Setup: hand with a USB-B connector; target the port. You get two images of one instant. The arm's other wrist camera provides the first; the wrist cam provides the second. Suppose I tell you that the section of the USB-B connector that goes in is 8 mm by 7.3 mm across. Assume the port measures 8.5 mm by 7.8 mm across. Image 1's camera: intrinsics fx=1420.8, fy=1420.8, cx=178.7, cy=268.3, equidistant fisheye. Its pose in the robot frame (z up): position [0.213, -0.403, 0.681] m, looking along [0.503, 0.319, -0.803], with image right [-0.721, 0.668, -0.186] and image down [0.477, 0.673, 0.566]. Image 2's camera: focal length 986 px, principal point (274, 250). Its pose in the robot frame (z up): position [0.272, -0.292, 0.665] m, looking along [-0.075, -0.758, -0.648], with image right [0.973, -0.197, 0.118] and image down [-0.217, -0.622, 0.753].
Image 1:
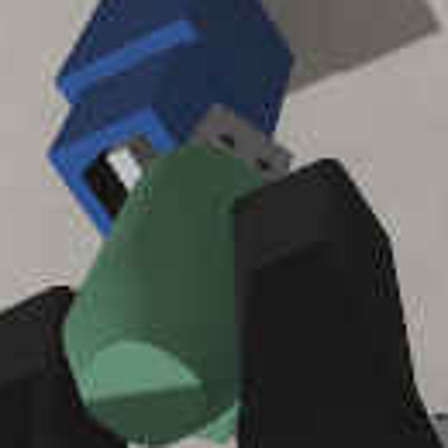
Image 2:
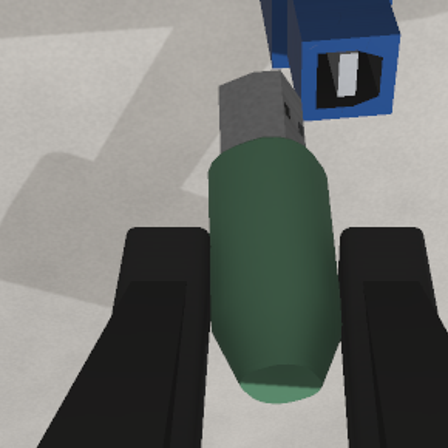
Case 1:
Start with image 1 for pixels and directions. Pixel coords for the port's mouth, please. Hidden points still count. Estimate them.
(132, 184)
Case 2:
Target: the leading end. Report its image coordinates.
(232, 157)
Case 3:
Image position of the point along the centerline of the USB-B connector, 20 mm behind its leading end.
(191, 265)
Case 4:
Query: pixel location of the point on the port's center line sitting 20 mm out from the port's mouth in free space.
(79, 316)
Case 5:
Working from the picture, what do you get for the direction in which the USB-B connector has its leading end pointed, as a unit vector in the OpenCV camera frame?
[0.18, -0.47, 0.87]
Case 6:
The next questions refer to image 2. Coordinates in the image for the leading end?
(262, 94)
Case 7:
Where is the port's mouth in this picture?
(348, 79)
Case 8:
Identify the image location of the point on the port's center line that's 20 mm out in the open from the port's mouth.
(380, 200)
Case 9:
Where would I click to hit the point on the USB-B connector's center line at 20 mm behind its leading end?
(271, 233)
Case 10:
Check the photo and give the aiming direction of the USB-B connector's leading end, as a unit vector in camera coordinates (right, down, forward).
[-0.05, -0.82, 0.57]
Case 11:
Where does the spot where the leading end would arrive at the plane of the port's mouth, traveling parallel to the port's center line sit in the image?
(260, 83)
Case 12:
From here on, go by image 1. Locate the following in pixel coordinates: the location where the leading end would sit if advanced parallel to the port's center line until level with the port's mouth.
(235, 145)
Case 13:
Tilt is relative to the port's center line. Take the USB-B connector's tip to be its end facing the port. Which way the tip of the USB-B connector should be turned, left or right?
It should be turned to the left.
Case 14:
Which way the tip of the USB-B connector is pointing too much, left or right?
It points too much to the right.
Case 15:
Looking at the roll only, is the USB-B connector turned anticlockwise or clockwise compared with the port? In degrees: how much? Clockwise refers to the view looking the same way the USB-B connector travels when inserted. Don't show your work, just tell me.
27° anticlockwise
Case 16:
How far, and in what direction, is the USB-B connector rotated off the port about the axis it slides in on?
27 degrees counterclockwise
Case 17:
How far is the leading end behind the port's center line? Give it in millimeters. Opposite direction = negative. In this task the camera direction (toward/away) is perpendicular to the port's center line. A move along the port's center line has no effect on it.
-7.5
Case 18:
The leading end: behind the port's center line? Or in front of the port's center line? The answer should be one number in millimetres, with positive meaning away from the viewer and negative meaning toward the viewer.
-7.5
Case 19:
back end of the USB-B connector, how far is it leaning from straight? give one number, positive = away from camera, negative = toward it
-7°
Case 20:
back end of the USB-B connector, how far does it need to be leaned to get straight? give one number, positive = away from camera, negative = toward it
+7°
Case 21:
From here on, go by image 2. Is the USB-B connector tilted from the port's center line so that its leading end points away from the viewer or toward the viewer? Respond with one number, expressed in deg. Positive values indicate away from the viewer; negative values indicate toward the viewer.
-5
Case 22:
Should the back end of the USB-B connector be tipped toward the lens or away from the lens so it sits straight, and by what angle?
Toward the lens, 5°
